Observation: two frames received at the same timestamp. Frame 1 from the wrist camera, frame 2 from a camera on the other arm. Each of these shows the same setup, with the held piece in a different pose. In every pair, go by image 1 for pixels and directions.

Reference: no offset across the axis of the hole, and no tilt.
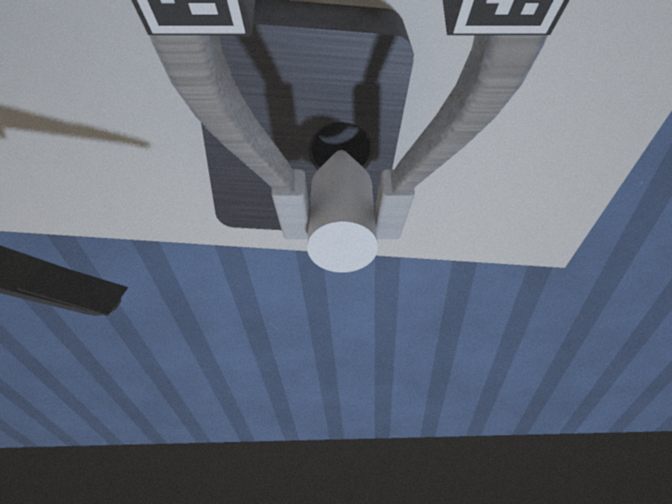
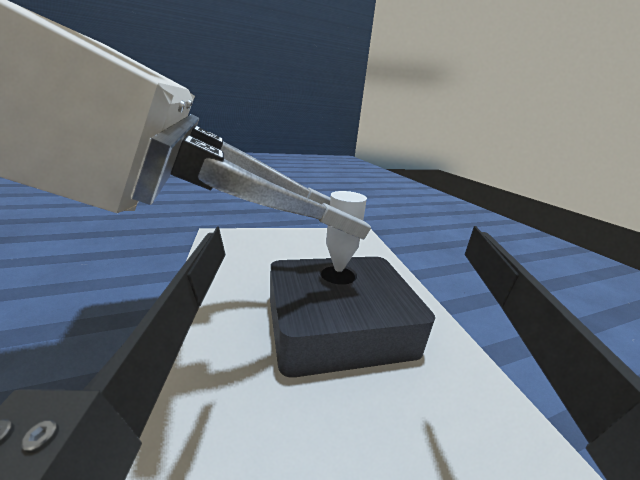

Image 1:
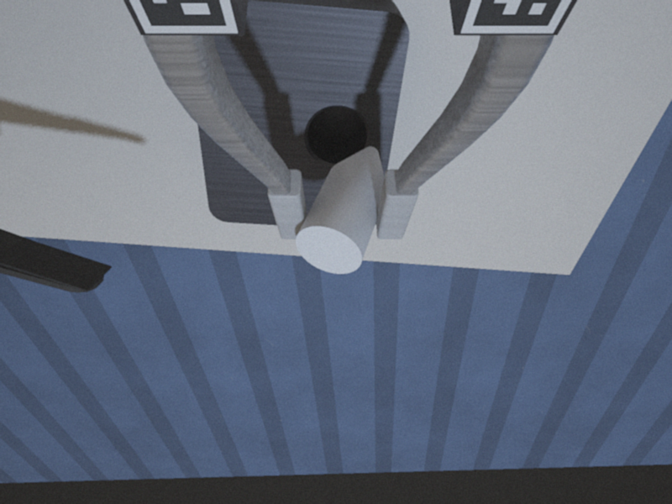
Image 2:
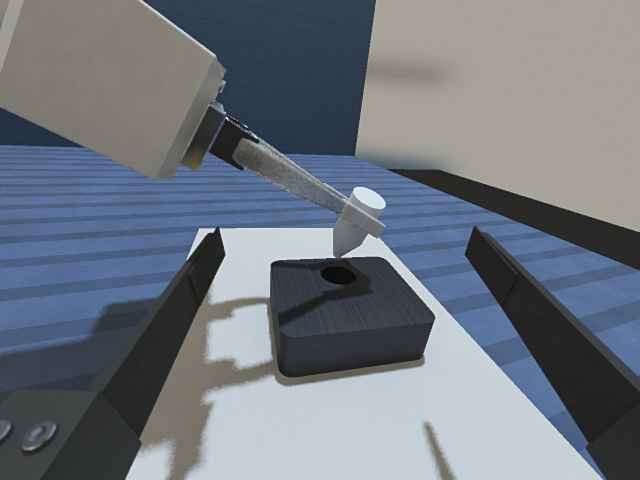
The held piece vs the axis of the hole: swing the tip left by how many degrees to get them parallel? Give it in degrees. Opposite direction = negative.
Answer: 19

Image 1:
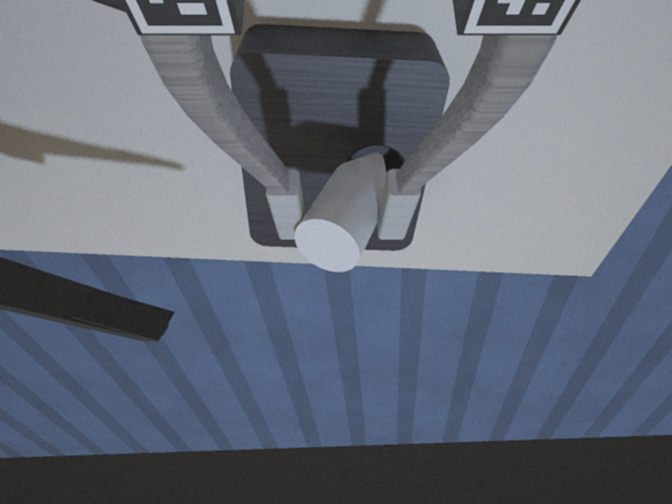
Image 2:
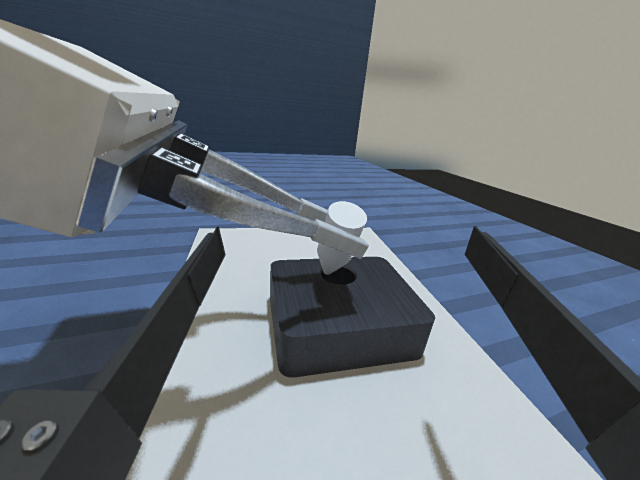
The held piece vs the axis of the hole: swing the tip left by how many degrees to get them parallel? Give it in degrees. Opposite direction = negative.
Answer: 21

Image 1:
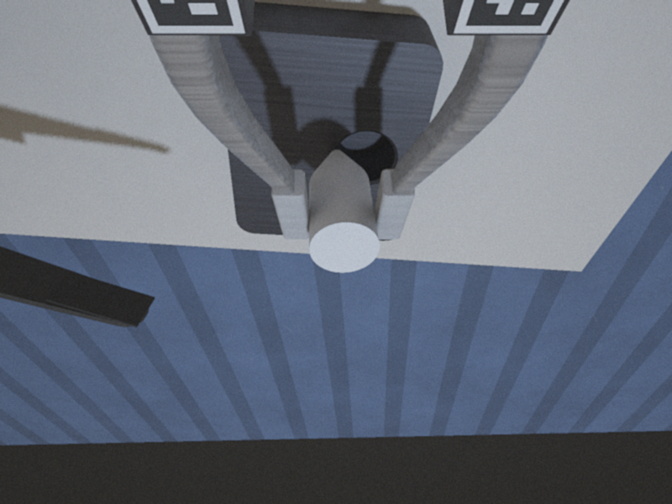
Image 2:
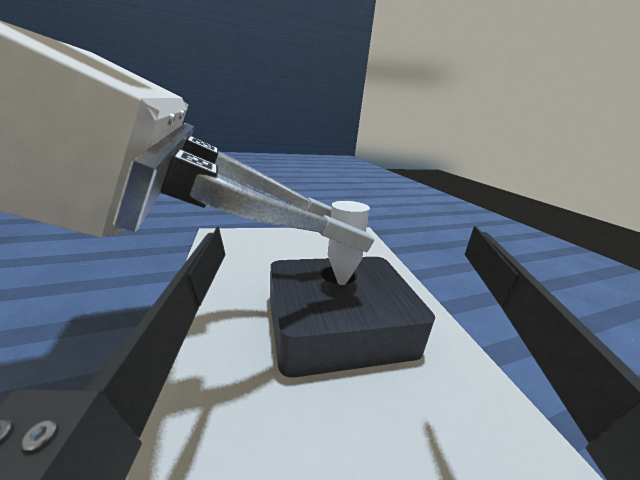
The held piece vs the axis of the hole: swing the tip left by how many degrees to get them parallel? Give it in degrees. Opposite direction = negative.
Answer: -3
